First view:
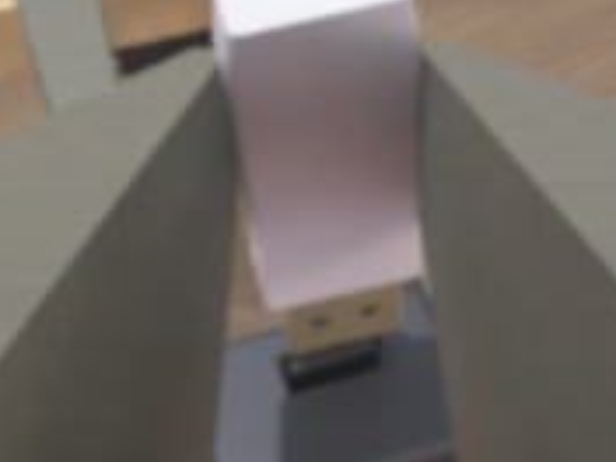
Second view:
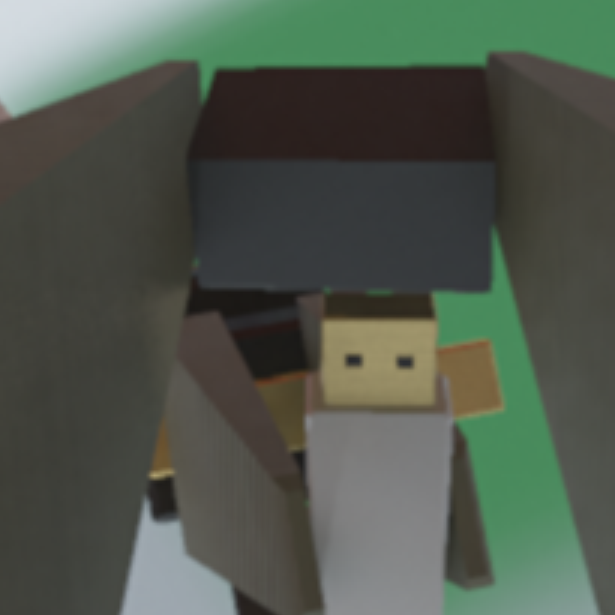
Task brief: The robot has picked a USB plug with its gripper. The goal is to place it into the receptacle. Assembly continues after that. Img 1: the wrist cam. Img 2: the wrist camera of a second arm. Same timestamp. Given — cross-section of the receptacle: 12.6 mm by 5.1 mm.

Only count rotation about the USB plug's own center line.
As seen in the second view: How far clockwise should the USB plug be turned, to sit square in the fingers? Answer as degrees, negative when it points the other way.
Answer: -13
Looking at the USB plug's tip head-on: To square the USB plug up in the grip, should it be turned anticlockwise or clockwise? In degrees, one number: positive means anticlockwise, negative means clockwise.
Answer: 13
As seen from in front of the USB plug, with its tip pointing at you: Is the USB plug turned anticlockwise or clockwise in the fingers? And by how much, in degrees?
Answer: 13° clockwise
